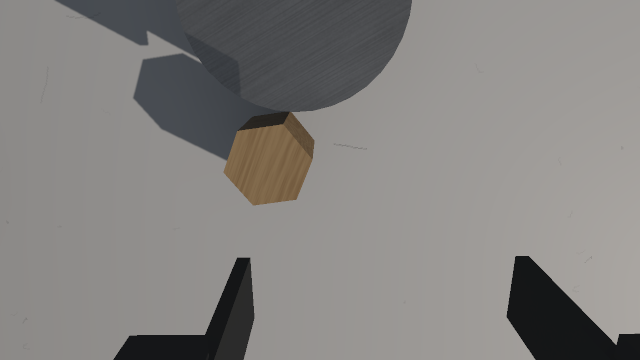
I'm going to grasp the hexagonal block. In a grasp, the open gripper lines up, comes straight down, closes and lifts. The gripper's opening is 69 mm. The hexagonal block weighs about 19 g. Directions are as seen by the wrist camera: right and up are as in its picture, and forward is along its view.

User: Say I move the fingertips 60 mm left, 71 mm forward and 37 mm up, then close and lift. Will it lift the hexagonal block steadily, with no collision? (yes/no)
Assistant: no

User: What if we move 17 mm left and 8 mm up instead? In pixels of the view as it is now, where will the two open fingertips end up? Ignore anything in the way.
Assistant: (189, 257) and (445, 255)

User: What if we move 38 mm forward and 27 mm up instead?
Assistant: (270, 184) and (460, 182)

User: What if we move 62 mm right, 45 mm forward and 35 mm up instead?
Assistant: (434, 164) and (617, 163)
